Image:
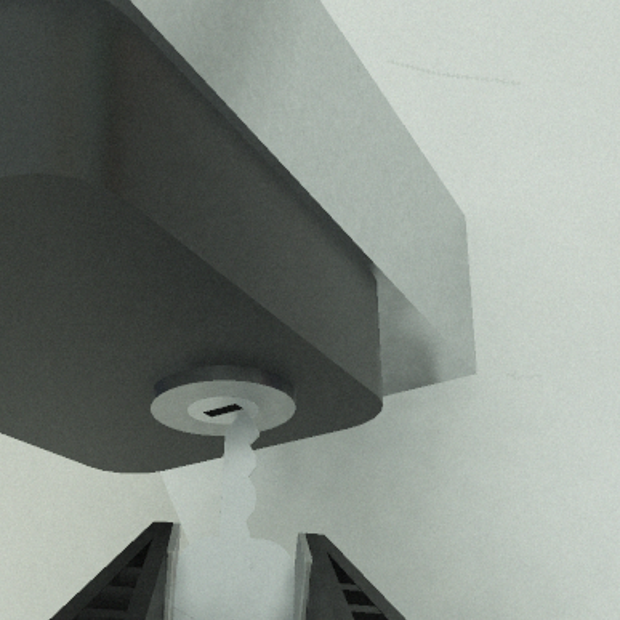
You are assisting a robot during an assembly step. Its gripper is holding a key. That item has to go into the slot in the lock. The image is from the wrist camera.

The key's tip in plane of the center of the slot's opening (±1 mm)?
yes
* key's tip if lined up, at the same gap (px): (223, 411)
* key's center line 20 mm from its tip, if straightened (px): (245, 529)
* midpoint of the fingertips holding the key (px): (235, 573)
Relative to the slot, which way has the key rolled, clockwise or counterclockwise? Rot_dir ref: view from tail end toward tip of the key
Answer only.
clockwise
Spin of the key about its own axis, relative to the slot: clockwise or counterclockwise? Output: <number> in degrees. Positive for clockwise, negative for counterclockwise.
36
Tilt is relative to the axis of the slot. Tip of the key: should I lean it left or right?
Left.
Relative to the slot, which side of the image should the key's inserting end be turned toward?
Left
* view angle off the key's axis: 72 deg
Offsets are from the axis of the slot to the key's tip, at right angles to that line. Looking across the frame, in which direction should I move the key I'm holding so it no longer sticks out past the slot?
To the left.
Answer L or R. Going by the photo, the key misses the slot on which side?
R
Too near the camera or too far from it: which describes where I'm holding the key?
Too far from it.
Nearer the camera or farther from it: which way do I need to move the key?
Nearer the camera.
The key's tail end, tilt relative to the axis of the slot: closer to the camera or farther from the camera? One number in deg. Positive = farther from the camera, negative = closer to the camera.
4
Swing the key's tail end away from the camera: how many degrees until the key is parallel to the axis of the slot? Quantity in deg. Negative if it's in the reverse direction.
-4
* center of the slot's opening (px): (223, 410)
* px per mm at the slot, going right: 5.9
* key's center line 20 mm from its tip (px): (237, 530)
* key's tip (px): (243, 417)
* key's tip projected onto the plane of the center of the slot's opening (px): (243, 415)
